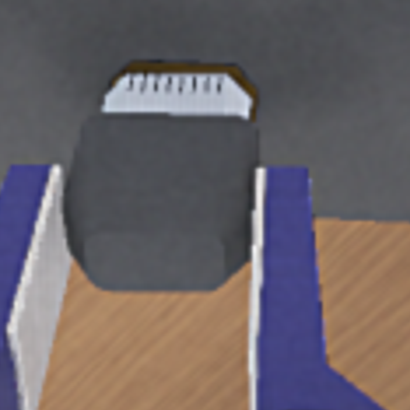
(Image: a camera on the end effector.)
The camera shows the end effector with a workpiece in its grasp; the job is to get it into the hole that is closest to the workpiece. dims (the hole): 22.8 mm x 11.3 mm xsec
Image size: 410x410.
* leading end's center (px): (178, 101)
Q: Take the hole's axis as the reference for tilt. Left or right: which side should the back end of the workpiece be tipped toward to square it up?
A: Left
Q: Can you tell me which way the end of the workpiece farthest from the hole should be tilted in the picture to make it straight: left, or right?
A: Left
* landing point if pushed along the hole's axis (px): (179, 99)
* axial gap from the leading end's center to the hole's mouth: 1 mm
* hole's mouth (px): (184, 91)
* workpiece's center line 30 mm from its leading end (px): (155, 259)
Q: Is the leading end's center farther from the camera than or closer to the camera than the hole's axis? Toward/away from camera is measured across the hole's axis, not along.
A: farther
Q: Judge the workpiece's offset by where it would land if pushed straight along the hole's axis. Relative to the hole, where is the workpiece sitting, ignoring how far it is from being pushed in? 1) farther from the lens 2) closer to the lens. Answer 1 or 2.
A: 1
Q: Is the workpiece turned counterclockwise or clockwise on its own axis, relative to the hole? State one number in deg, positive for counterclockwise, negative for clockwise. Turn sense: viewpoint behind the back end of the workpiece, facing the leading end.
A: 1
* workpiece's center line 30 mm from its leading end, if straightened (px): (149, 258)
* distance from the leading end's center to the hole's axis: 2 mm
